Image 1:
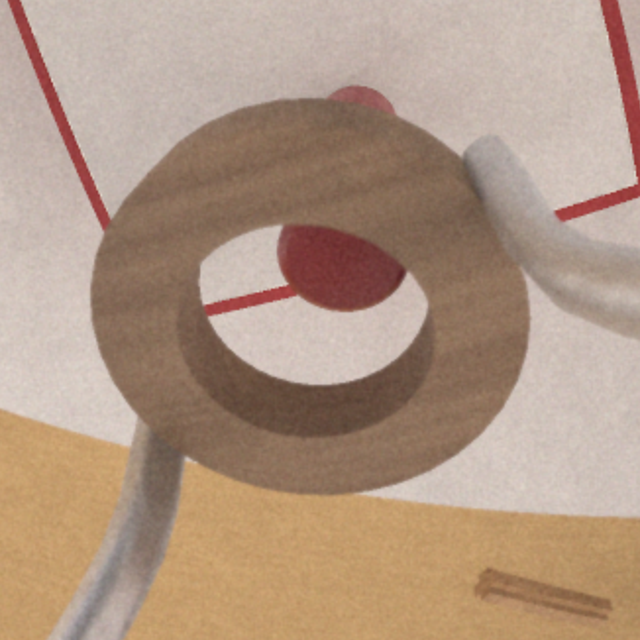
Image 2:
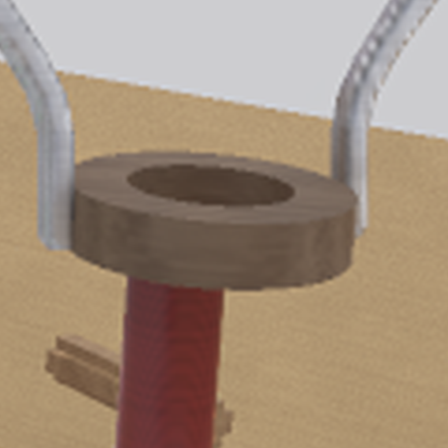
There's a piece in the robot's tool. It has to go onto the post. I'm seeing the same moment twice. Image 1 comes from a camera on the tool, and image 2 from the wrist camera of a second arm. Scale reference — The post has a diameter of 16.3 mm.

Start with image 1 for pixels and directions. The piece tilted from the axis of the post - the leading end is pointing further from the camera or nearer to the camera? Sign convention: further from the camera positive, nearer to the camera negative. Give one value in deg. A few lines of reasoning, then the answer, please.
If it were straight, the piece would be seen about 31° from end-on
It's seen about 31° from end-on
Its rear end leans 31 - 31 = 0°
Answer: 0
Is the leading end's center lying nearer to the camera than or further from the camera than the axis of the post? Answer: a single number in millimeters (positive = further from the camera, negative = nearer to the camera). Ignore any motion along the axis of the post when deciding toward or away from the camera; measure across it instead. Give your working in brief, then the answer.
Image 1: leading end at [313, 293], post at [343, 259]
Image 2: leading end at [206, 246], post at [177, 258]
Let g be the gap along the axis, d the offset away from image 1's camera, and s the offset to the right in image 1
s ≈ -3.0 mm
In image 1 it looks 4.4 mm out along the axis: 0.46 g + 0.89 d + 0.03 s = 4.4
In image 2 it looks 2.2 mm out along the axis: 0.96 g + 0.24 d + 0.12 s = 2.2
Solving: g = 1.6 mm, d = 4.2 mm
Answer: +4.2
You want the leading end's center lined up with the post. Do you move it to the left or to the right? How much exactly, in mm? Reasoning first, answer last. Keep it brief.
Leading end at [313, 293], post at [343, 259]
Gap along the axis ≈ 1.6 mm
Pushed straight on, it lands at [314, 286]
Its miss has a component of 24.7 px to the left
Scale that way ≈ 8.28 px/mm
Offset = 24.7 / 8.28 = 3.0 mm
Answer: right, 3.0 mm
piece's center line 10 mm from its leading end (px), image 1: [304, 339]
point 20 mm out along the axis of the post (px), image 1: [332, 356]
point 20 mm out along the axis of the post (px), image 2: [186, 138]
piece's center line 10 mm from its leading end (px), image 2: [210, 187]
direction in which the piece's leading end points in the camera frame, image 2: [-0.07, 0.99, 0.09]
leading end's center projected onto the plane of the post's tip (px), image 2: [205, 256]
